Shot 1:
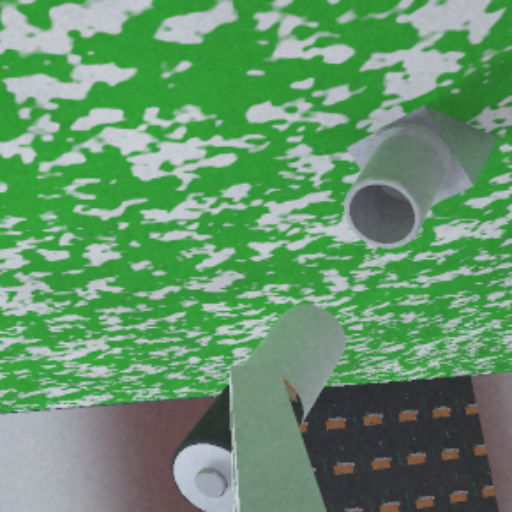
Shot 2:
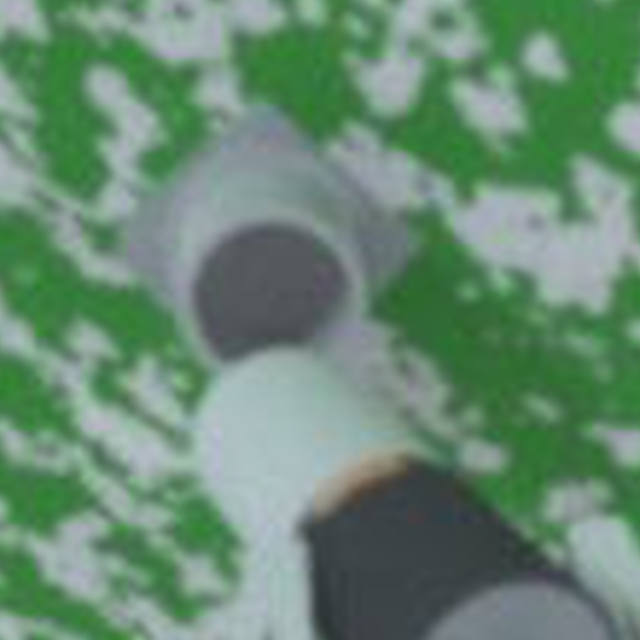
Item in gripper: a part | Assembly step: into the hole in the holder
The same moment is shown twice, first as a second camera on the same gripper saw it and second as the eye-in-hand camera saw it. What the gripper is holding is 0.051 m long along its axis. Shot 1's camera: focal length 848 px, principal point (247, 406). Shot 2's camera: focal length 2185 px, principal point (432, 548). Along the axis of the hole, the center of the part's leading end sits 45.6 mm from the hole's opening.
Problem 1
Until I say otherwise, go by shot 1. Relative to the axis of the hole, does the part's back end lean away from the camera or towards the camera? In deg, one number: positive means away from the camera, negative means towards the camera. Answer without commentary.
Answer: -14
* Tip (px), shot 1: (310, 337)
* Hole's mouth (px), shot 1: (381, 214)
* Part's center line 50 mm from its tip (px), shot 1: (212, 480)
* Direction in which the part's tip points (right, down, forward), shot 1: [0.35, -0.49, 0.79]
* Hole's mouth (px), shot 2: (272, 301)
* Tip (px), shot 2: (280, 437)
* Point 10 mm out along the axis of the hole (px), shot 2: (274, 326)
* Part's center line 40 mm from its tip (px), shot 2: (454, 625)
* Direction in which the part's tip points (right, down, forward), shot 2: [-0.33, -0.33, 0.88]
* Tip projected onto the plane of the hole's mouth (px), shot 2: (272, 298)
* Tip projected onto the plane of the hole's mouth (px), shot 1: (380, 214)
